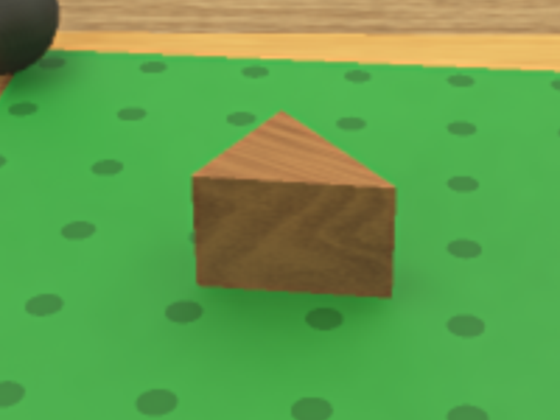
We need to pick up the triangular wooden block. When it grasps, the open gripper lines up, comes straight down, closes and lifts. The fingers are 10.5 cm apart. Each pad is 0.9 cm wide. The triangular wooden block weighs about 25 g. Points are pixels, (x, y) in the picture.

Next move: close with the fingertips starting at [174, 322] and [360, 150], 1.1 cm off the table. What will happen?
It's held firmly, and lifts cleanly.
